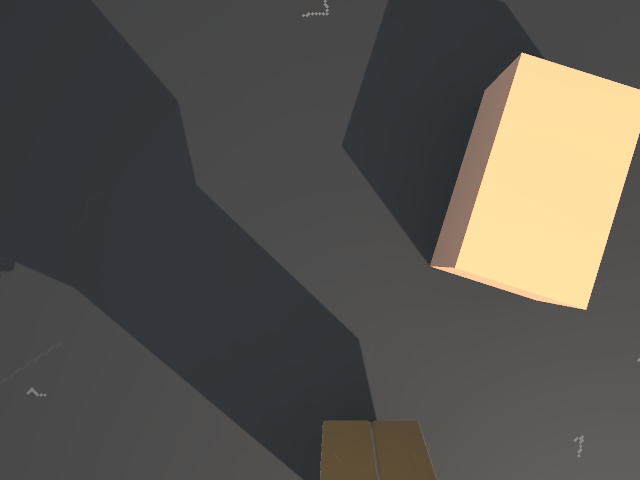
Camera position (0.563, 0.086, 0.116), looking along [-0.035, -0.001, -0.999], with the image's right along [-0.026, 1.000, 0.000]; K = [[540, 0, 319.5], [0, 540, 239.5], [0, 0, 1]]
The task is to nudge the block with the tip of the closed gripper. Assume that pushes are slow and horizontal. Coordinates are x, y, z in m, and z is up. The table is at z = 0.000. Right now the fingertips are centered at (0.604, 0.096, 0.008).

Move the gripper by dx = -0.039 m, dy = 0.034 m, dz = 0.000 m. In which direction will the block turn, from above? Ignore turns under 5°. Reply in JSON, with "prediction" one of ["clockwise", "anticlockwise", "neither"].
{"prediction": "anticlockwise"}
